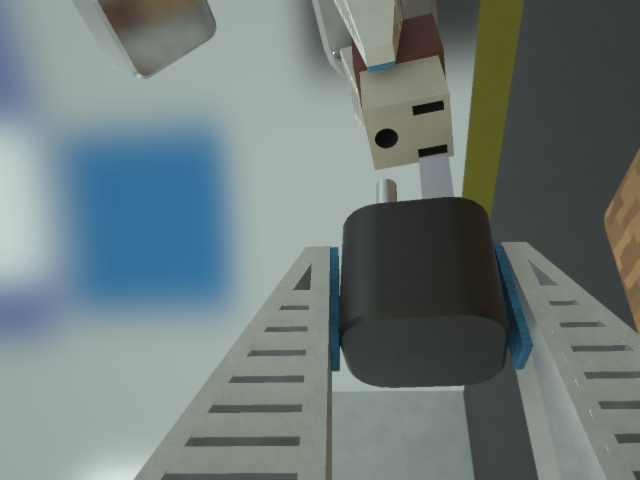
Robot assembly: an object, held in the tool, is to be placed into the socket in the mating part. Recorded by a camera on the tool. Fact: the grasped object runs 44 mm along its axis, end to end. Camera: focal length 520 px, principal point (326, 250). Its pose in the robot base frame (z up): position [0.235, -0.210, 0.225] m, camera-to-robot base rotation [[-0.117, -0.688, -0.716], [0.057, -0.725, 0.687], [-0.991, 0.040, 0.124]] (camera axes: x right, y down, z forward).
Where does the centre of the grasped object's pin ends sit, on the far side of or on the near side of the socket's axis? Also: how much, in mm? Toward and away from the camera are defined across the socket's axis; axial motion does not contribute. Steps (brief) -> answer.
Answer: Tip at (411, 182), socket at (409, 134)
Gap along the axis ≈ 17.2 mm
Pushed straight in, it lands at (404, 139)
Its miss has a component of 4.0 px to the far side
Scale that way ≈ 3.34 px/mm
Offset = 4.0 / 3.34 = 1.2 mm
So: Far side, 1.2 mm
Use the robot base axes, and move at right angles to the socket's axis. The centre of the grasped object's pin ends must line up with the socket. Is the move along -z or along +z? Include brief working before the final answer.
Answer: Move right ≈ 1.5 mm, along [0.13, 0.05, -0.99]
Move to the far side ≈ -1.2 mm, along [-0.99, 0.01, -0.13]
z: 1.5 × -0.99 + -1.2 × -0.13 = -1.3 mm
So: -z
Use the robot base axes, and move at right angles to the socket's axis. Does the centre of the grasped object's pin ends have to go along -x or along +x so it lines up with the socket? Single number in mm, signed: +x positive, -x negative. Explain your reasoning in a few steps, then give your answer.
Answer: Move right ≈ 1.5 mm, along [0.13, 0.05, -0.99]
Move to the far side ≈ -1.2 mm, along [-0.99, 0.01, -0.13]
x: 1.5 × 0.13 + -1.2 × -0.99 = 1.4 mm
So: +1.4
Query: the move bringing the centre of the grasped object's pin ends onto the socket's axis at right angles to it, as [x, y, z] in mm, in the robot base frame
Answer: [1.4, 0.1, -1.3]
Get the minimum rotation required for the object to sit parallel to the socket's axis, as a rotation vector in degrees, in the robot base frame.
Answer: [3, 0, 4]
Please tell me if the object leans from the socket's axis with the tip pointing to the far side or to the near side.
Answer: Near side
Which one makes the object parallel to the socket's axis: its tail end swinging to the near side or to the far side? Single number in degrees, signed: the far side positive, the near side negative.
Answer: -4
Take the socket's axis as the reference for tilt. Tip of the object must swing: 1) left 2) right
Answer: 1
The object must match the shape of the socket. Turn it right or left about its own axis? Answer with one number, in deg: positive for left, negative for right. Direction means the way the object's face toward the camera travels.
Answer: +3
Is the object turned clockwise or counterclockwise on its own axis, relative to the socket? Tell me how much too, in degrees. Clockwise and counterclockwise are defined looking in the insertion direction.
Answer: Clockwise, 3 degrees
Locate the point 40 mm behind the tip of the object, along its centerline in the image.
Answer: (422, 334)
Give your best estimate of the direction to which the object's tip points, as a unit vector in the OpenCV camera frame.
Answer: [0.06, -0.77, 0.63]
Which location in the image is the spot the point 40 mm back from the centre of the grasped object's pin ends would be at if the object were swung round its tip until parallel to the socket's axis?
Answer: (435, 325)
